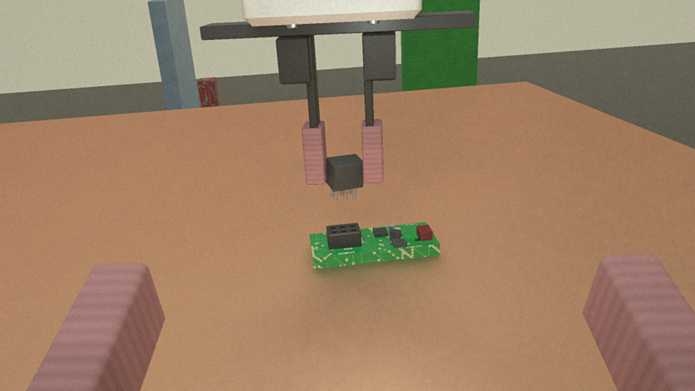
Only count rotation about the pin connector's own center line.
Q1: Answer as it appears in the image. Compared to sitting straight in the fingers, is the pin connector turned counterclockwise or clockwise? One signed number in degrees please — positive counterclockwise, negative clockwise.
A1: 27.9
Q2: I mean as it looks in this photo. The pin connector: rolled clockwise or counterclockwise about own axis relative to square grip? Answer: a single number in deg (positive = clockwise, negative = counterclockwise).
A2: -27.9
